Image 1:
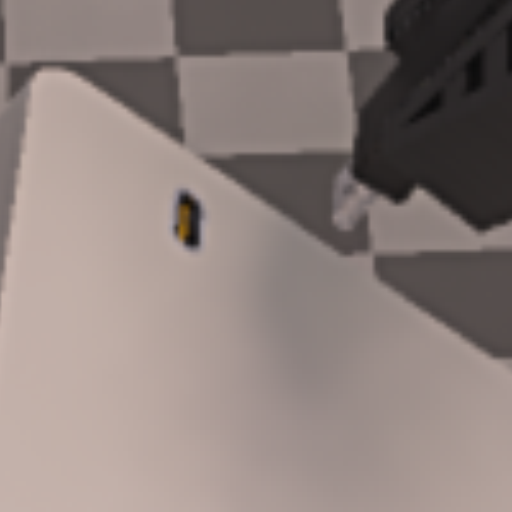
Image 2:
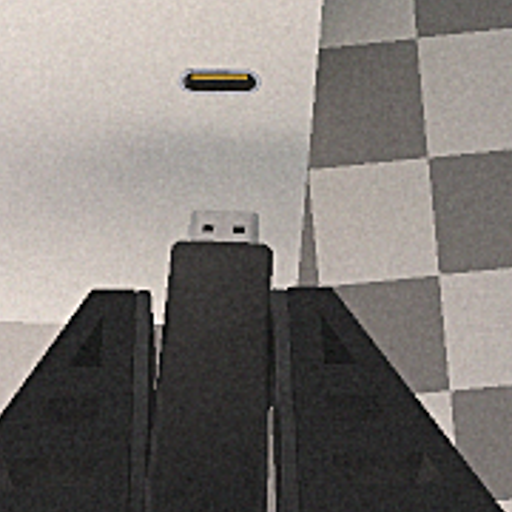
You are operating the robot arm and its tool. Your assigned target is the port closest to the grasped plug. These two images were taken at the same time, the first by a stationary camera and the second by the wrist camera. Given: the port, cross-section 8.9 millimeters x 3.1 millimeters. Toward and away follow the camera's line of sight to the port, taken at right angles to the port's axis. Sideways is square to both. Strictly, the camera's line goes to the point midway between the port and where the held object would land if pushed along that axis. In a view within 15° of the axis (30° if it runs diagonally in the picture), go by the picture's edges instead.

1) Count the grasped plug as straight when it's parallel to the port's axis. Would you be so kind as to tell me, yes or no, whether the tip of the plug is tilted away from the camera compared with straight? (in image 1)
Yes

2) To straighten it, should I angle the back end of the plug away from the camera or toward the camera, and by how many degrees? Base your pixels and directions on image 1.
Away from the camera, 4 degrees

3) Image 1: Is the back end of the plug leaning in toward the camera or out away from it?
toward

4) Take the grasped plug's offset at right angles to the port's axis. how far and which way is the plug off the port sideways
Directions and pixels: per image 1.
10.4 mm right

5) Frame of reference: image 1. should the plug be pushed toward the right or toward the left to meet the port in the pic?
toward the left
